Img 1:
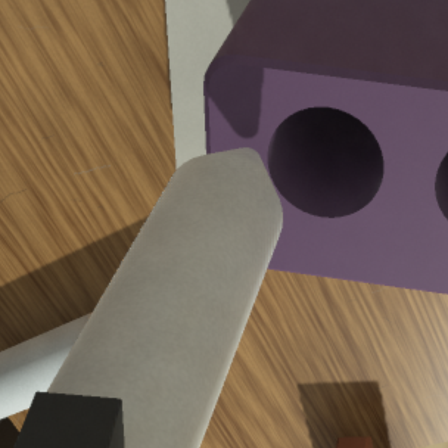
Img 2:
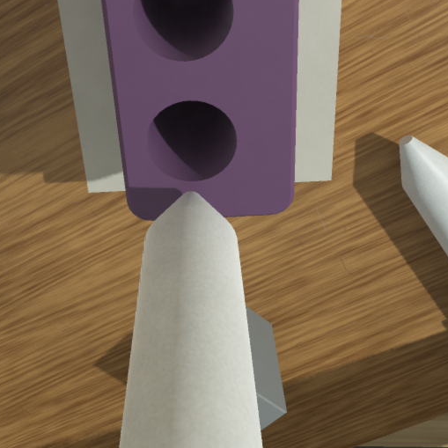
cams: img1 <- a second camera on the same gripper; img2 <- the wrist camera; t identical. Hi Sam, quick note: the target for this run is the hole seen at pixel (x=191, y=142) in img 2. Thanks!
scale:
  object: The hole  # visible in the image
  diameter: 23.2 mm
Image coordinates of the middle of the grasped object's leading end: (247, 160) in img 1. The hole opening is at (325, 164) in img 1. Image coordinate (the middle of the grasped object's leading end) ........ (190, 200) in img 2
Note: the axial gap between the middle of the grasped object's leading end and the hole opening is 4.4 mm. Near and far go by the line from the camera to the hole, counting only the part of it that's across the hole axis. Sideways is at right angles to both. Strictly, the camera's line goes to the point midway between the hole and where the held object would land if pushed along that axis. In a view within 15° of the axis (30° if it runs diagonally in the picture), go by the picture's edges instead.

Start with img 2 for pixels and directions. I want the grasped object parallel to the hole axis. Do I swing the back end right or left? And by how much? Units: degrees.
0°
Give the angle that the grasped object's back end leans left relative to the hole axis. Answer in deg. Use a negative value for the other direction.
0
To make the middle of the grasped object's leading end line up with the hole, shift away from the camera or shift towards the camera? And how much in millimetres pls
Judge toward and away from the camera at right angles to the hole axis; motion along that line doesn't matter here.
14.5 mm towards
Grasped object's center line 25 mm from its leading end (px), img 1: (216, 227)
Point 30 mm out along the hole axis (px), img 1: (297, 245)
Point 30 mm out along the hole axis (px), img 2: (191, 207)
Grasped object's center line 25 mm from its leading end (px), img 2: (190, 261)
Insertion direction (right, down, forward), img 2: [0.00, -0.43, 0.90]
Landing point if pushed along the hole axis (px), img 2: (190, 191)
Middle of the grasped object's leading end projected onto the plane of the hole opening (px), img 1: (252, 150)
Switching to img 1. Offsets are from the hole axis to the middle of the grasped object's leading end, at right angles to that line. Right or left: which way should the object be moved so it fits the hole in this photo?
right
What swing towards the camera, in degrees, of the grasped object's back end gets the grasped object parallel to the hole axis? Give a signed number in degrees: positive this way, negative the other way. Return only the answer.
0
